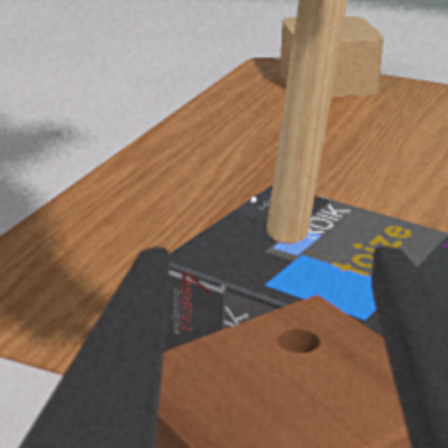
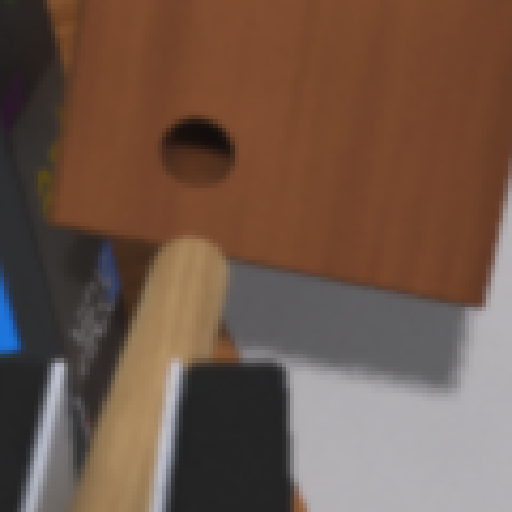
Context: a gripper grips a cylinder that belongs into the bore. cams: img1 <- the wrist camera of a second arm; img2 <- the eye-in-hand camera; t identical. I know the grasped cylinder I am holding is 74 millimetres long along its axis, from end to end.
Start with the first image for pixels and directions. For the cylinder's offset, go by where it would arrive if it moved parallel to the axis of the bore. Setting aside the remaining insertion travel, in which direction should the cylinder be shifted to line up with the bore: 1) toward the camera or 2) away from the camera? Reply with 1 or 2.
2

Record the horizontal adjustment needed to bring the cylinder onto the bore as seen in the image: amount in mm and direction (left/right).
3.3 mm right

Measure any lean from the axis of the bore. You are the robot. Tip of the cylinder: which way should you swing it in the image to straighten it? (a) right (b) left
a

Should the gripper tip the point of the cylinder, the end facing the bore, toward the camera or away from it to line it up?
Toward the camera
